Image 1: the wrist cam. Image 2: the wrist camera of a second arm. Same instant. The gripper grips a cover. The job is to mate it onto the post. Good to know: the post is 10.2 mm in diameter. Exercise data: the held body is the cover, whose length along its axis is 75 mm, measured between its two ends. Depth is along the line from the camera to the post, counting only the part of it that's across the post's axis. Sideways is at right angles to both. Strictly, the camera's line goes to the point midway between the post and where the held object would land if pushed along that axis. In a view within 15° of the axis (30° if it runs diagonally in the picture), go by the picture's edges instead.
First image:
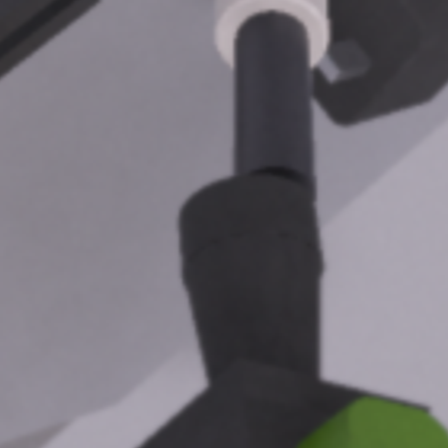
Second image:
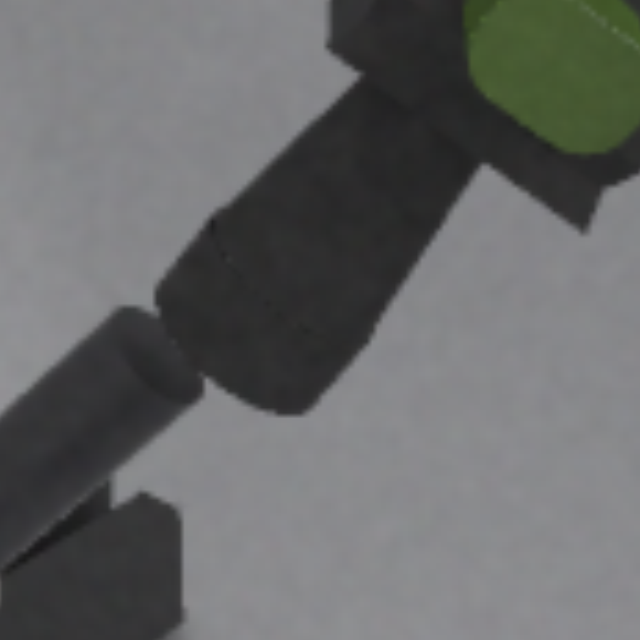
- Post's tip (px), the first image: x=274, y=197
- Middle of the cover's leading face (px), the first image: x=247, y=215
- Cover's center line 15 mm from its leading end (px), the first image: x=258, y=325
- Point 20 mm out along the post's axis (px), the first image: x=276, y=326
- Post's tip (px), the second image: x=158, y=354
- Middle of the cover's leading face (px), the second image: x=234, y=346
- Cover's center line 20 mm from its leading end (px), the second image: x=384, y=166
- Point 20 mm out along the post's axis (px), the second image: x=329, y=203
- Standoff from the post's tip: 5.1 mm
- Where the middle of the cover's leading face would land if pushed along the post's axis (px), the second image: x=192, y=383
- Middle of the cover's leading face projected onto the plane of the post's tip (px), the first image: x=247, y=184
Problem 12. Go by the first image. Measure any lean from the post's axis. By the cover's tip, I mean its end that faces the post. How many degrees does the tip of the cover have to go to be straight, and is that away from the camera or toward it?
7.3°, away from the camera
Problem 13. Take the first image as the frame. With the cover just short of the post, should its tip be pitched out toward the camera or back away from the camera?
Back away from the camera
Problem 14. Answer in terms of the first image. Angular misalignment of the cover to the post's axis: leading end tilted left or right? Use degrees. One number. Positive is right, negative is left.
-4.8
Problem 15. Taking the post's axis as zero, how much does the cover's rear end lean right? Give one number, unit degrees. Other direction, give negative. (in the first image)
+4.8
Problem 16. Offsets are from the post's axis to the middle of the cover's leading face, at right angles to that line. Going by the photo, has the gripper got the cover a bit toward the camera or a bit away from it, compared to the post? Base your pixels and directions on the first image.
A bit toward the camera, 2.1 mm.
